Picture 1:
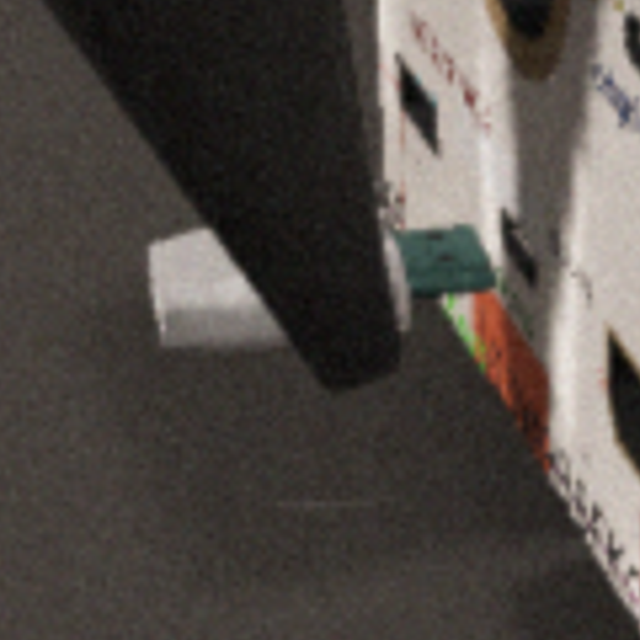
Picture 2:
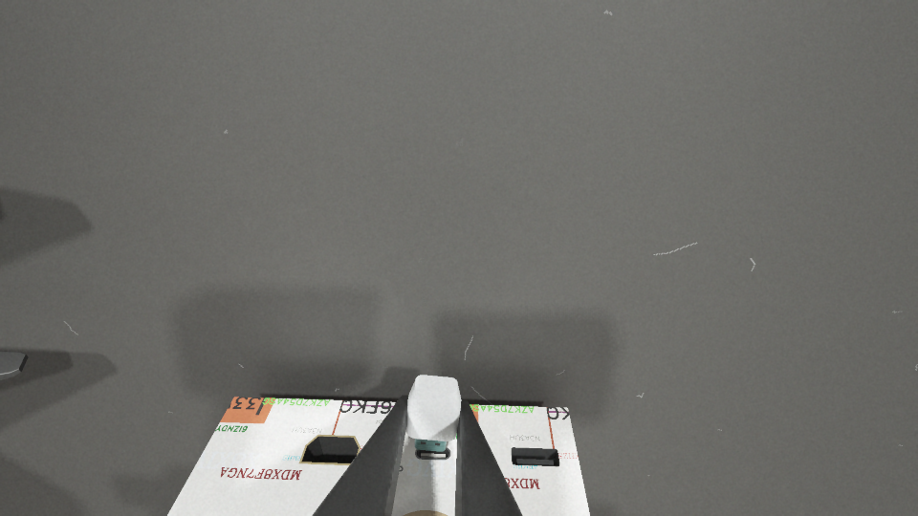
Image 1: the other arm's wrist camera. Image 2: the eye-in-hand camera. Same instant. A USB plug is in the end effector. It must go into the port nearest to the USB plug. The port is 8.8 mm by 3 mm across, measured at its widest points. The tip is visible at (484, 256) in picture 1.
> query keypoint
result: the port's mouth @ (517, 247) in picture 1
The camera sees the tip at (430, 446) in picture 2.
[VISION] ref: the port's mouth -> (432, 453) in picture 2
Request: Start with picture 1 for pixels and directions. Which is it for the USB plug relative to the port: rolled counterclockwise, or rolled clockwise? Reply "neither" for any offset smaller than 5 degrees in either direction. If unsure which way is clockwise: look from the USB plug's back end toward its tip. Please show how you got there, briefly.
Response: Across its tip, its midline runs from (484, 241) to (484, 271)
Matched to the port, that would run from (484, 241) to (484, 271)
So it's rolled about 0°
Answer: neither

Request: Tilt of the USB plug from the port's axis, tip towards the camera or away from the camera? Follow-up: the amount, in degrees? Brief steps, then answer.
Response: If it were straight, the USB plug would be seen about 75° from end-on
It's seen about 80° from end-on
Its back end leans 80 - 75 = 5° away from the camera, so its tip points towards the camera
Answer: towards, 5 degrees

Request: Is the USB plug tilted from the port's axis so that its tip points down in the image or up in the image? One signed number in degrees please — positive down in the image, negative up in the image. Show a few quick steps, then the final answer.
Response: Tip at (484, 256)
20 mm back along its center line: (220, 287)
If it were straight, that would be at (225, 297)
The difference has a component of 10.7 px up in the image
At about 13.5 px/mm, that's 10.7 / 13.5 = 0.8 mm
Its back end leans asin(0.8 / 20) = 2° that way, so its tip points down in the image
Answer: +2

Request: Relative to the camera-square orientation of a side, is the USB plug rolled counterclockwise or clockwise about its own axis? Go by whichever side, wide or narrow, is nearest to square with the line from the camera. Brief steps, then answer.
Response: Across its tip, its midline runs from (484, 241) to (484, 271)
Square to the camera, that would run from (482, 240) to (486, 273)
So it's rolled about 29° clockwise
Answer: clockwise

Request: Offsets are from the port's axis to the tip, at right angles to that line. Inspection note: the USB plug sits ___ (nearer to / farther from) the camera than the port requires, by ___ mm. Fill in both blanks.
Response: Nearer to, 0.6 mm
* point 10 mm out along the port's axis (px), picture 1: (390, 267)
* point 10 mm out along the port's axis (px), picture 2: (431, 430)
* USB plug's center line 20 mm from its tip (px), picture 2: (435, 397)
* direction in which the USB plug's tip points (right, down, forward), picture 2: [-0.09, 0.83, 0.55]
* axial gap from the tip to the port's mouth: 2.9 mm
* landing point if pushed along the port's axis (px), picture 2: (430, 453)
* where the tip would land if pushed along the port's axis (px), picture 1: (520, 251)
